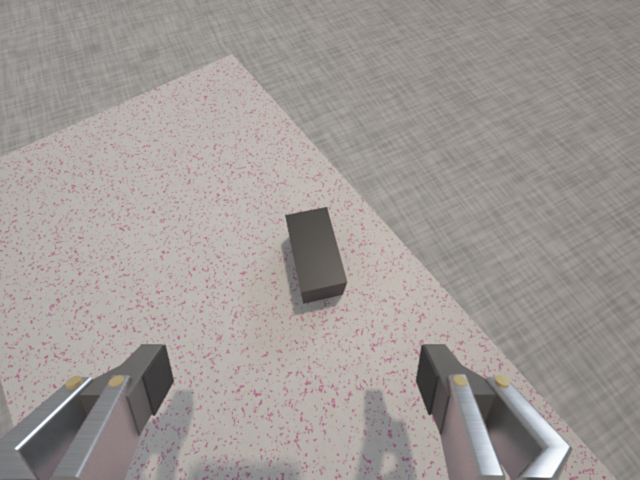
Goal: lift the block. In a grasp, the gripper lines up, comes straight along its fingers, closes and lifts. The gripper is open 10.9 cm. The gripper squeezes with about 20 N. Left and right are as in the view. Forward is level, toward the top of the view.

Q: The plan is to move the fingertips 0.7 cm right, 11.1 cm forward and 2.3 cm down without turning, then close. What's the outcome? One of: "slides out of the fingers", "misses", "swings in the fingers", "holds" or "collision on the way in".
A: misses

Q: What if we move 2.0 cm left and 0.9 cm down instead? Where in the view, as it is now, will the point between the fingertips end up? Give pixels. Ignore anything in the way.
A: [253, 363]

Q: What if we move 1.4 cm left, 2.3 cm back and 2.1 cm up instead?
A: [248, 434]

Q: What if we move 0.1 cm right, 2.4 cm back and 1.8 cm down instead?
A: [298, 420]

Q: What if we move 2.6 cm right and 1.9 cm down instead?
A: [350, 363]

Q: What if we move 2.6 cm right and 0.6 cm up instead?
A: [354, 362]

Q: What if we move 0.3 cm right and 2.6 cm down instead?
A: [304, 363]

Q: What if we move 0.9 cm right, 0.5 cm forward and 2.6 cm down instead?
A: [316, 353]
